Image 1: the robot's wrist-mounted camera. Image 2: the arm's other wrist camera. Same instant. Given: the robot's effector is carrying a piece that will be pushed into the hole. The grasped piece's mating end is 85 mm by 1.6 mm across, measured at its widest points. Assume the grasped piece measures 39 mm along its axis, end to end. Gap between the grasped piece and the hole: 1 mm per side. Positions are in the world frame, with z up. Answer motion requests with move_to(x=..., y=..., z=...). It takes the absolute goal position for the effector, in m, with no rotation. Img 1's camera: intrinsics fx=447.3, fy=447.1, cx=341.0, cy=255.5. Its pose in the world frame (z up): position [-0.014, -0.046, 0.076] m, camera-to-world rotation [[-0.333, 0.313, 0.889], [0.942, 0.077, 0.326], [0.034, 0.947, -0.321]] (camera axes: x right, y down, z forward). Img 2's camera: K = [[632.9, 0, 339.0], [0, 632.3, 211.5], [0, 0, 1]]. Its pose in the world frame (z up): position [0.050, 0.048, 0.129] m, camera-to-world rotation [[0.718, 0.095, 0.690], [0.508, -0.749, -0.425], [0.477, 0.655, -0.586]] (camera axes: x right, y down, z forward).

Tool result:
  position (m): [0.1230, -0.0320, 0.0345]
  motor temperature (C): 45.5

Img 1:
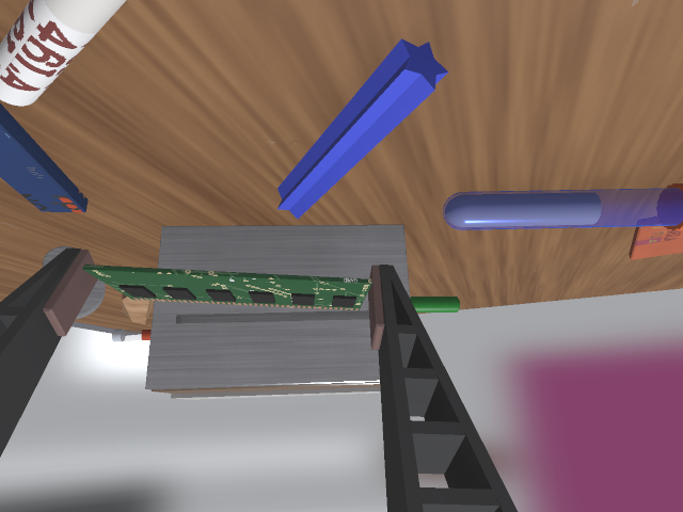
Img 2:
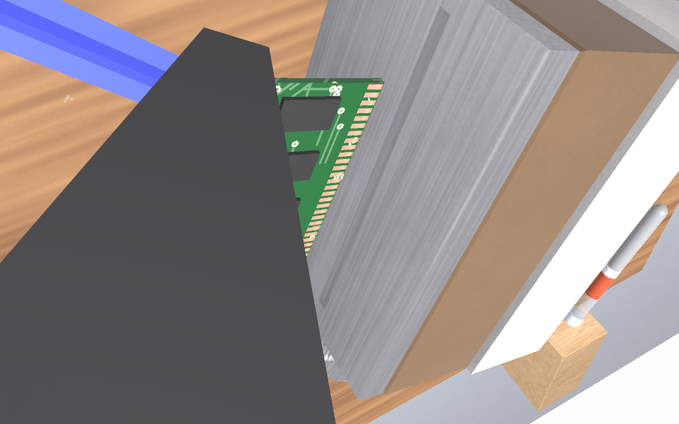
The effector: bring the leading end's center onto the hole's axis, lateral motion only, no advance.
move_to(x=0.1188, y=-0.0174, z=0.0384)
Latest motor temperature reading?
45.5 C
